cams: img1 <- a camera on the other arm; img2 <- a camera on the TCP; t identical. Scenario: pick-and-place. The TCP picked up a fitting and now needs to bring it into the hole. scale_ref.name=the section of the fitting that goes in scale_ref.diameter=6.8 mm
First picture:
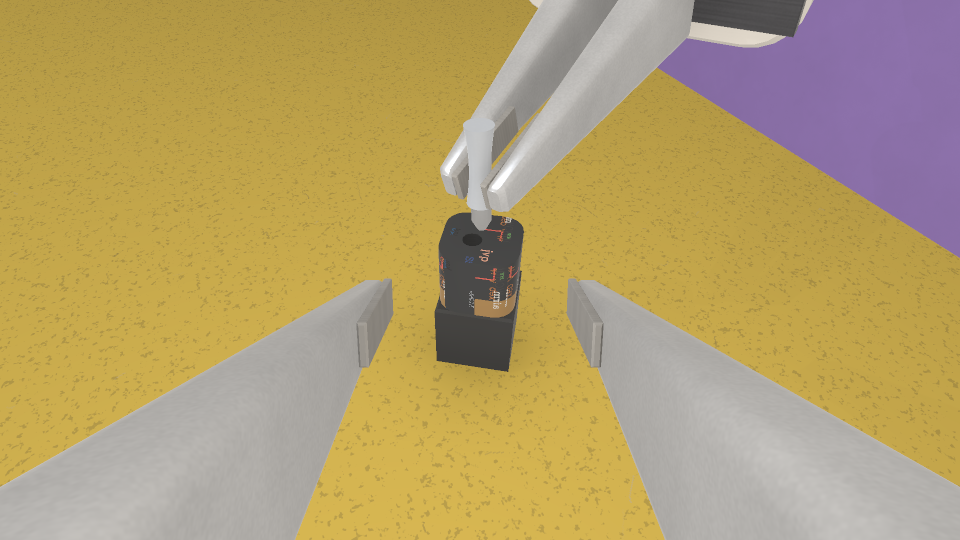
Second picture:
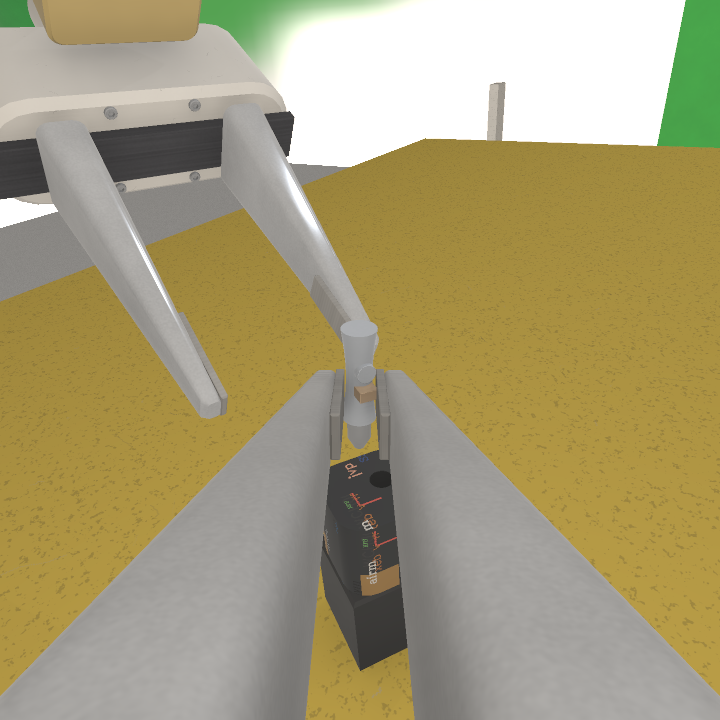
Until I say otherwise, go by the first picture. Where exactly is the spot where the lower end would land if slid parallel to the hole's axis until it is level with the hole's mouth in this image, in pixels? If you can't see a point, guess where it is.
(480, 250)

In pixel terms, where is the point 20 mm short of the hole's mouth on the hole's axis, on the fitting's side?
(473, 194)

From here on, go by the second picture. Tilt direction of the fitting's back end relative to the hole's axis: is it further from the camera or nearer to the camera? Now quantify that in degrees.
0°

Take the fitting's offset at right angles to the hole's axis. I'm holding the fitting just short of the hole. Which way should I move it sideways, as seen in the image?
Right.

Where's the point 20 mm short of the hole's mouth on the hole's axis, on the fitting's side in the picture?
(378, 424)

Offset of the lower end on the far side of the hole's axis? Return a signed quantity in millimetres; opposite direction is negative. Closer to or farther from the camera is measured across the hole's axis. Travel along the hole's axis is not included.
3.4

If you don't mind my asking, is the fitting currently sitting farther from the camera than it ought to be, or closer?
farther

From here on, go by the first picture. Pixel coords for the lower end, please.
(481, 228)

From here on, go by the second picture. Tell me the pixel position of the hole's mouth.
(381, 479)

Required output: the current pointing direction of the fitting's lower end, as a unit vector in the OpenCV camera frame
[0.00, 0.86, 0.51]

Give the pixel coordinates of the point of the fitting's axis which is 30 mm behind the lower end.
(359, 355)

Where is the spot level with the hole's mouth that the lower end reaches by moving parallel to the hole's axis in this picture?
(361, 472)

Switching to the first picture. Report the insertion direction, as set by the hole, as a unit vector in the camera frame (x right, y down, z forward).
[-0.03, 0.73, 0.68]

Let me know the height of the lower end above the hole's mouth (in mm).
10.3 mm

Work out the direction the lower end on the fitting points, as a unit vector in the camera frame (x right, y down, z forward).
[0.02, 0.75, 0.66]

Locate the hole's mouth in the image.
(472, 239)

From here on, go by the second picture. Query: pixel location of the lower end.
(359, 445)

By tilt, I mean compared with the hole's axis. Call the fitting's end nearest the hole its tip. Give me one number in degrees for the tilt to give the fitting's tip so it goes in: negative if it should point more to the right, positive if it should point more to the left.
-4°

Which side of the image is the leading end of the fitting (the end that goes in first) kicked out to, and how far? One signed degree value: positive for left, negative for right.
4°

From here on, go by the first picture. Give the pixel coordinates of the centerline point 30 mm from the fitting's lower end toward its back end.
(479, 149)

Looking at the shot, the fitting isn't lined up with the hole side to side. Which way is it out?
Right

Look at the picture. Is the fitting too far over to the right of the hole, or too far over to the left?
right

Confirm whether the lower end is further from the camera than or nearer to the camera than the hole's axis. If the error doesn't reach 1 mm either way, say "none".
nearer

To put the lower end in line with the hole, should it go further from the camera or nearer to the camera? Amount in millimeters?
further, 6.0 mm
